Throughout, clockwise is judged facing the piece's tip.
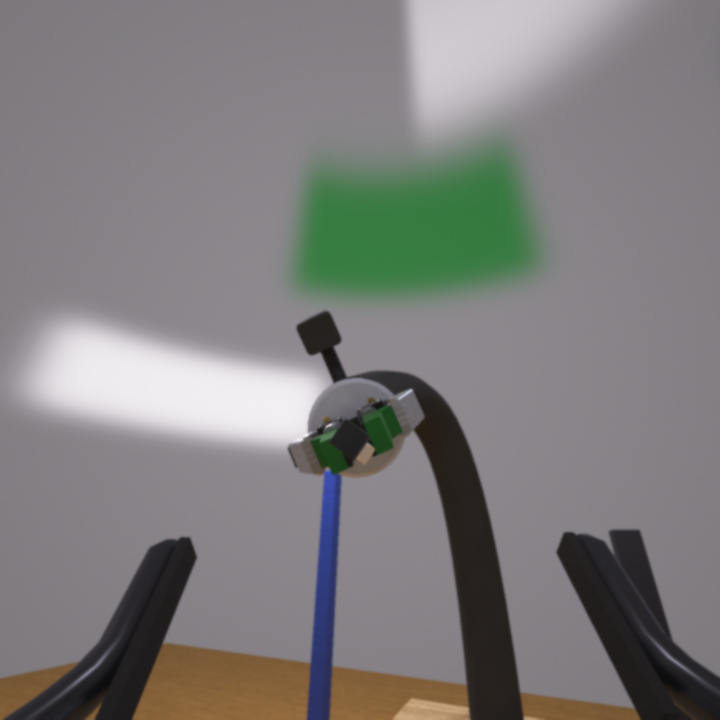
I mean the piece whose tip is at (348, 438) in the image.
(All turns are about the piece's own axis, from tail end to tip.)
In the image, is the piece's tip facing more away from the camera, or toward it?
Toward
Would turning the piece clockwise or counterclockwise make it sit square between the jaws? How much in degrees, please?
Clockwise, 32°
